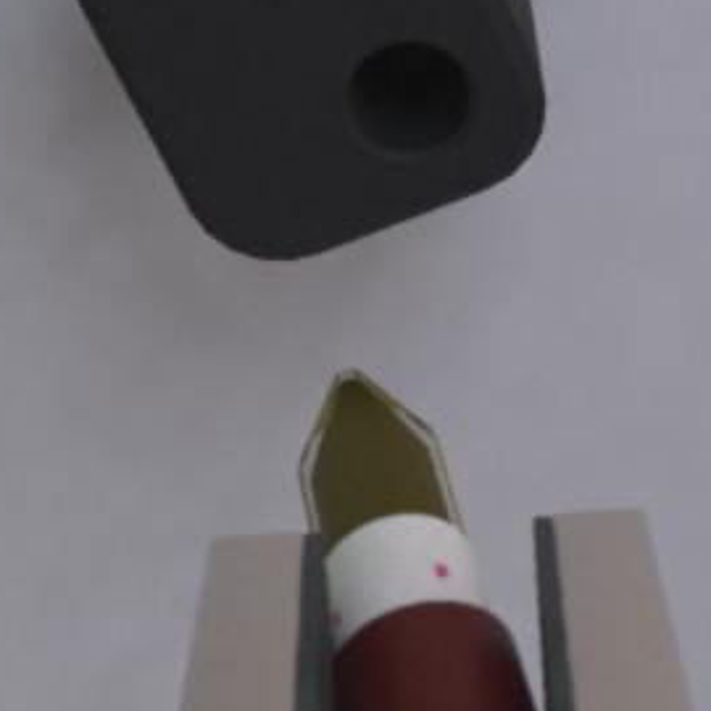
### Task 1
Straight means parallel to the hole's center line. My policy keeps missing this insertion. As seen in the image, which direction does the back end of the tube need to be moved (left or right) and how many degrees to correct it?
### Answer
Left, 10 degrees

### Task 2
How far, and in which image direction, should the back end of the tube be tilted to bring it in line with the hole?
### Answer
10° to the left

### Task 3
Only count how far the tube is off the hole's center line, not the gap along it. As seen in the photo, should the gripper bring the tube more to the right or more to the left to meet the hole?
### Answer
It should bring it more to the right.

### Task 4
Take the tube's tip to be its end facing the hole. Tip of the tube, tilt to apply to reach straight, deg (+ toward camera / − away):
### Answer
-5°

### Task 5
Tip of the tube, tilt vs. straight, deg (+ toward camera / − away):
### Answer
5°
